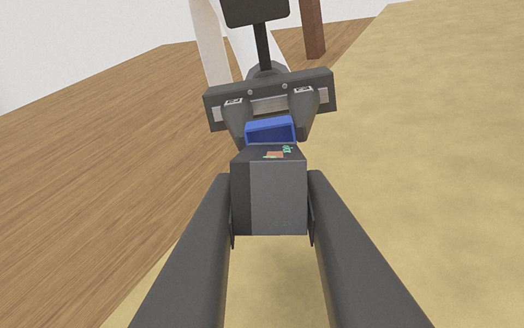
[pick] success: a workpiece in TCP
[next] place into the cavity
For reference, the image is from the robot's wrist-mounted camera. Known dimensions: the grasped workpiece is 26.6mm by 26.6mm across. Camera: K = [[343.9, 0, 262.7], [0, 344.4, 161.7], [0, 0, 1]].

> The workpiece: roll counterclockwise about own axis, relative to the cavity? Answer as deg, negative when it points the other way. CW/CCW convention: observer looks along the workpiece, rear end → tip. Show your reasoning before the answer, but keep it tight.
Across its tip, its midline runs from [251, 165] to [294, 164]
Matched to the cavity, that would run from [251, 168] to [294, 161]
So it's rolled about 8° clockwise
Answer: -8

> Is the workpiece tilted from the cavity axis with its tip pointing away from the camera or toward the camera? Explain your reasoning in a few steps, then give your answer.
If it were straight, the workpiece would be seen about 23° from end-on
It's seen about 8° from end-on
Its rear end leans 23 - 8 = 15° toward the camera, so its tip points away from the camera
Answer: Away

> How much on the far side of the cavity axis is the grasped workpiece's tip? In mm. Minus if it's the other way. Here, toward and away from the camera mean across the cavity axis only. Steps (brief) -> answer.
Tip at [272, 164], cavity at [272, 149]
Gap along the axis ≈ 20.1 mm
Pushed straight in, it lands at [272, 152]
Its miss has a component of 2.8 px away from the camera
Scale that way ≈ 1.45 px/mm
Offset = 2.8 / 1.45 = 1.9 mm
Answer: 1.9

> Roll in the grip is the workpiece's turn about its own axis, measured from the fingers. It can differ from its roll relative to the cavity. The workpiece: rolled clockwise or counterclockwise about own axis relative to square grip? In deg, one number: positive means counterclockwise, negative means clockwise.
-1

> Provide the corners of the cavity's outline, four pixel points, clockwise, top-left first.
[246, 132], [291, 124], [297, 166], [254, 173]

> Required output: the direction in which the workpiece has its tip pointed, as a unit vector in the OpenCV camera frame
[0.04, -0.13, 0.99]

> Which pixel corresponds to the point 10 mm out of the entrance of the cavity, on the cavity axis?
[272, 155]

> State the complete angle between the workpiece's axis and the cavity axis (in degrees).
15°
